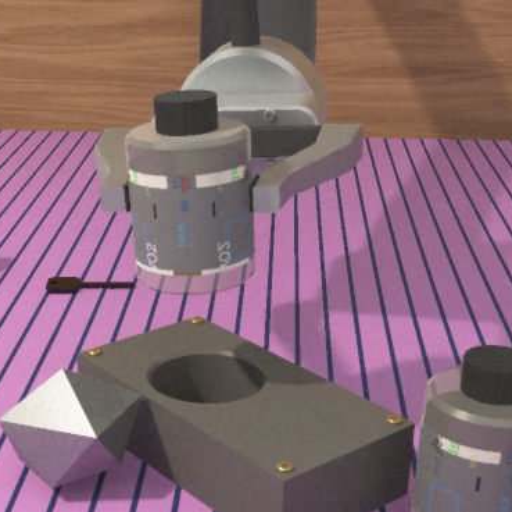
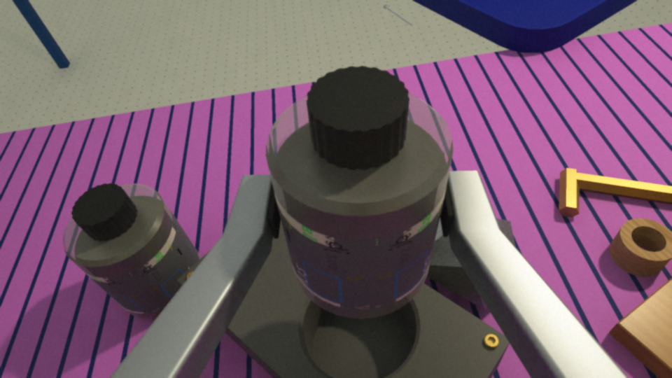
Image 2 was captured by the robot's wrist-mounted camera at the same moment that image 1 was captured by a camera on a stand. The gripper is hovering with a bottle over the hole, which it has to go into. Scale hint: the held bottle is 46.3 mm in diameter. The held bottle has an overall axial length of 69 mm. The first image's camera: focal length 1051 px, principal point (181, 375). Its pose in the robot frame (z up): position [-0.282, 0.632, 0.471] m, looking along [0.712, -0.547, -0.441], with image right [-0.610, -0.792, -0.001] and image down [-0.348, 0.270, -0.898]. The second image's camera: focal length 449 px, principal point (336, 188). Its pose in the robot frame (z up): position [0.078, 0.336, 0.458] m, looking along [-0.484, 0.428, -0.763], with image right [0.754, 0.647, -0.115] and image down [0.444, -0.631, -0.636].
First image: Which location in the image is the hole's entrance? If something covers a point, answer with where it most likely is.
(207, 375)
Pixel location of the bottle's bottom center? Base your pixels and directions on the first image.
(196, 275)
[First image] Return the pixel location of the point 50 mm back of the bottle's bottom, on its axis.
(188, 147)
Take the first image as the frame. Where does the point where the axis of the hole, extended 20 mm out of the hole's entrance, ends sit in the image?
(208, 330)
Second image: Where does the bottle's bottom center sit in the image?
(360, 256)
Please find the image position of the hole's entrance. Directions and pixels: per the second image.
(358, 322)
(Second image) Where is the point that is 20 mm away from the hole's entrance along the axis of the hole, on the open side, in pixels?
(354, 301)
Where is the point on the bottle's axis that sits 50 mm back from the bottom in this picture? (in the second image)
(358, 155)
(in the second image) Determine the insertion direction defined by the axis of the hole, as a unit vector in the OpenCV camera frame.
[0.12, 0.64, 0.76]
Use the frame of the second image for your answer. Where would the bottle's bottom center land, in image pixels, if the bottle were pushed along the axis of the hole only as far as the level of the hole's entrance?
(368, 312)
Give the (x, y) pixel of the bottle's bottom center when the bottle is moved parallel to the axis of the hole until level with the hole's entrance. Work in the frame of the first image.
(195, 378)
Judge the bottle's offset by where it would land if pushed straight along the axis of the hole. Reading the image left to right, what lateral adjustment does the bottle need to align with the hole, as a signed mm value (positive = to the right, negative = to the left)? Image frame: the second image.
-4.7 mm
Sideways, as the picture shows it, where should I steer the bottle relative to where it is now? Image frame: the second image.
Further left
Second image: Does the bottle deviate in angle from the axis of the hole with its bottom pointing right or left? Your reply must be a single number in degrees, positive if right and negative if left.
-4
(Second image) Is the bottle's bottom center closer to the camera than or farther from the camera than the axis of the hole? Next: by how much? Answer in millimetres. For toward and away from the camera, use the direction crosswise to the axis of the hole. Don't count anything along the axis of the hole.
farther, 3.7 mm
